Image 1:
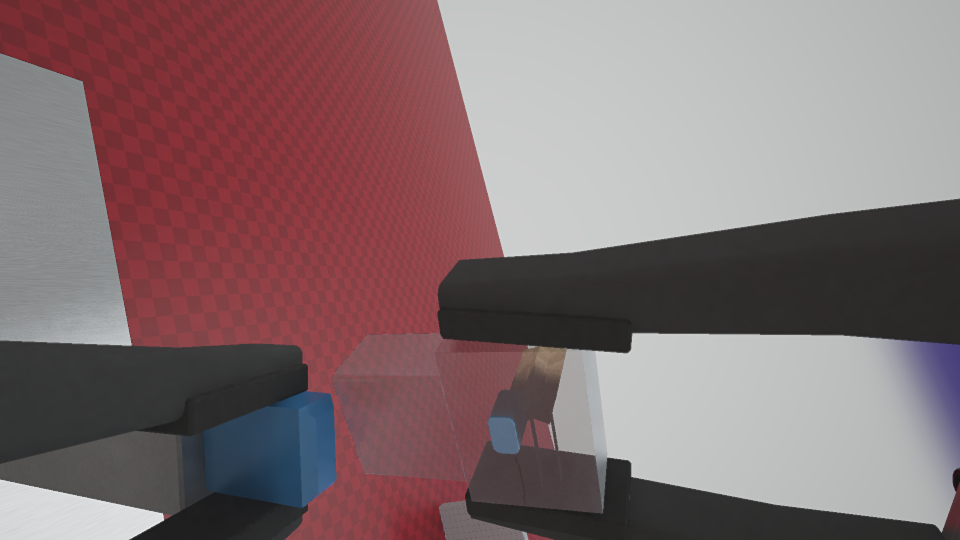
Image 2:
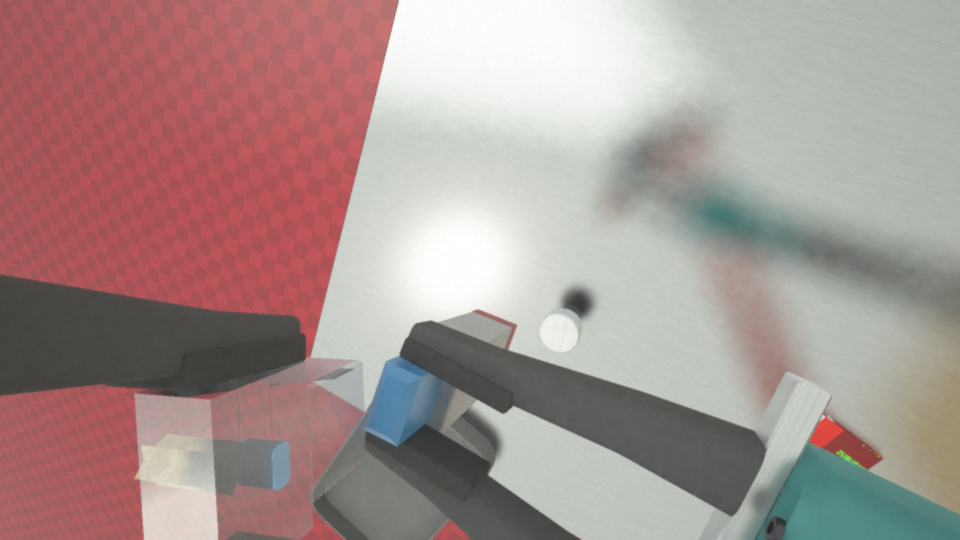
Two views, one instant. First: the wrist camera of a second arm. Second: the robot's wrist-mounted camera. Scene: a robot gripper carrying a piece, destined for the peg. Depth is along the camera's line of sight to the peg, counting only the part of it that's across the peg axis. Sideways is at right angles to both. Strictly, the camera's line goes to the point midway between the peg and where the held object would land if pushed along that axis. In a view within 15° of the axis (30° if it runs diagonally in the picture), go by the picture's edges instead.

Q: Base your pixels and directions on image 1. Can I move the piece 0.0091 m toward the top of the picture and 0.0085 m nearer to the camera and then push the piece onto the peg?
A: No. That move goes the wrong way. Swing the piece's back end 3° toward the bottom of the picture, pivoting on its leading end. Twist it 21° clockwise, as seen from its back end. Move the piece 0.0091 m toward the bottom of the picture and 0.0085 m nearer to the camera. Then slide it straight on.
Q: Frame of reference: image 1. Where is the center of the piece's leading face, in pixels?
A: [365, 402]
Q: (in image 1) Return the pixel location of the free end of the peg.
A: [326, 449]
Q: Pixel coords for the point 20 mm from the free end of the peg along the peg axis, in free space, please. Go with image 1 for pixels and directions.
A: [429, 463]
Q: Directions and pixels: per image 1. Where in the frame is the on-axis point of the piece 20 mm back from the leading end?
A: [460, 405]
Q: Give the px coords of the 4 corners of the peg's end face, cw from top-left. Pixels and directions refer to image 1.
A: [315, 418], [333, 408], [336, 479], [318, 493]
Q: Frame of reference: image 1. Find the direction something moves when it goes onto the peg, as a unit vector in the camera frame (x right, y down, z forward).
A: [-0.94, 0.00, 0.33]
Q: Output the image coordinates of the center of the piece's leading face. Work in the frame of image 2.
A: [335, 407]
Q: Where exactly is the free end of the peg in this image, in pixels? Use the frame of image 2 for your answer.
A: [387, 405]
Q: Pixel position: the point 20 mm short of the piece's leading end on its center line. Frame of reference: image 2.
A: [280, 440]
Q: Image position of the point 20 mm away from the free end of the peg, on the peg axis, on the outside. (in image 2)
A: [343, 432]
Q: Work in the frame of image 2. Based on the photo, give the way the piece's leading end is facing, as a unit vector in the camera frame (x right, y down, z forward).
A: [0.29, -0.07, 0.95]
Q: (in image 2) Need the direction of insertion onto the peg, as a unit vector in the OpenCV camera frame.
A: [0.27, -0.01, 0.96]
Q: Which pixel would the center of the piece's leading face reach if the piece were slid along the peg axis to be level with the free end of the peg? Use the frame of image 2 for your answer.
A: [338, 405]
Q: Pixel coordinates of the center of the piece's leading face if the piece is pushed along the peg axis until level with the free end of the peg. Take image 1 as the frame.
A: [359, 402]
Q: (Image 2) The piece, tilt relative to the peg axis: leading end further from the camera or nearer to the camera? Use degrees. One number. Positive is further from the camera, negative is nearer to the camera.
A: -3
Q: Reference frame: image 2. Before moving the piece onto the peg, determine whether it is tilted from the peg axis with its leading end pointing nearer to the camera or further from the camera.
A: nearer
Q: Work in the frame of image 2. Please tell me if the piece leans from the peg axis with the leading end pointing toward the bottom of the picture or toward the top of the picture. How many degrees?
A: up, 2°
